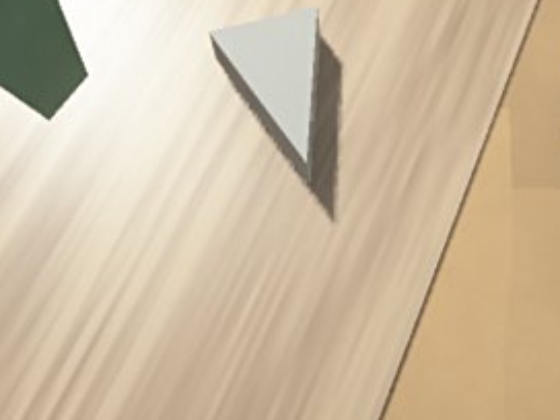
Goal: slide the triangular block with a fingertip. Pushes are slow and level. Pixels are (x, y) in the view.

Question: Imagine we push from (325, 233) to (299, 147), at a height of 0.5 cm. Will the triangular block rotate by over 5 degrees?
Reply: No.
